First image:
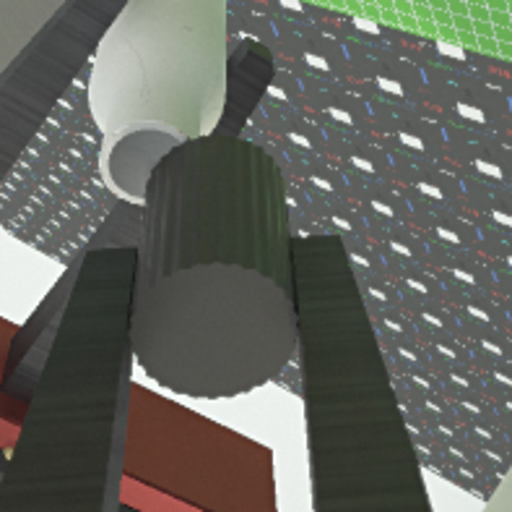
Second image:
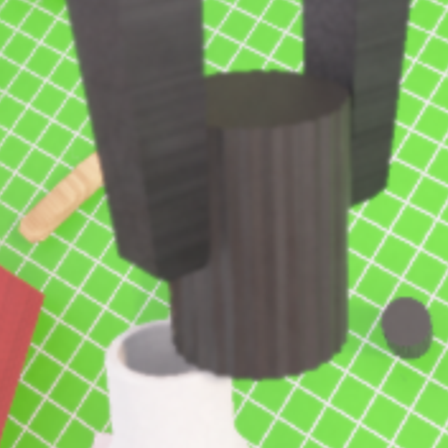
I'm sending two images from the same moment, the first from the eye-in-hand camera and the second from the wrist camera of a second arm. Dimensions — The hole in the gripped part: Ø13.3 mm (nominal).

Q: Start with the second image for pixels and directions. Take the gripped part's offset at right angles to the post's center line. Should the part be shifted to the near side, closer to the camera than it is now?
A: Yes

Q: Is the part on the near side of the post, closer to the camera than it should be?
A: No

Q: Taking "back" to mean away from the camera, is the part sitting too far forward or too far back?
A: too far back

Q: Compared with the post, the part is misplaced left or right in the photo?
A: Right

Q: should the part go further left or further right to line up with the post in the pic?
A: further left
